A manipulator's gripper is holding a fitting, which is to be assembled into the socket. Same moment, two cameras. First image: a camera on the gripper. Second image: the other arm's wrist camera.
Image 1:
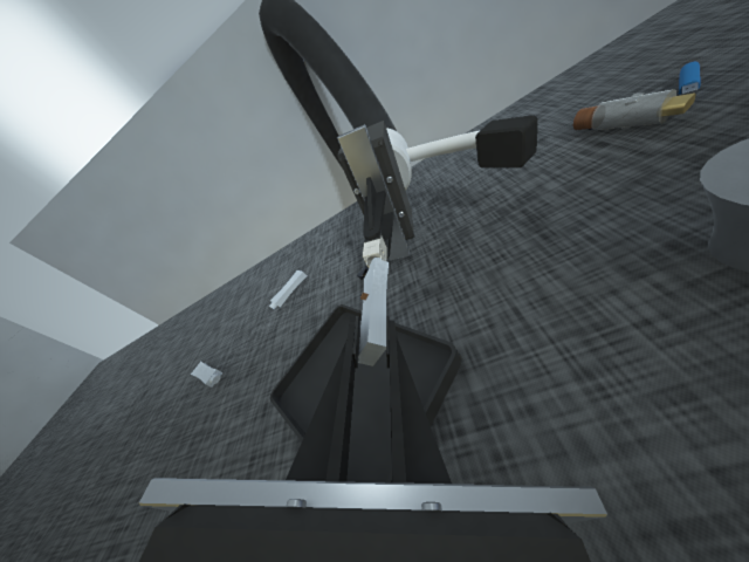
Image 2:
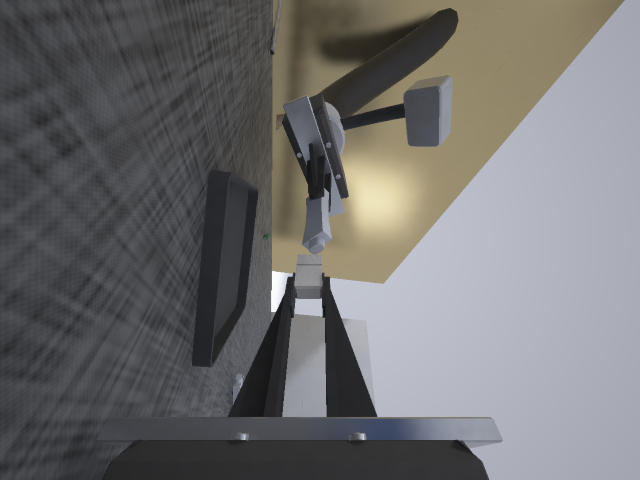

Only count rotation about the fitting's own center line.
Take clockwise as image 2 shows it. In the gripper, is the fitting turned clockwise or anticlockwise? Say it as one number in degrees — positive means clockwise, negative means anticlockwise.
-22

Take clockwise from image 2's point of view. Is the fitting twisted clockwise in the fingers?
no
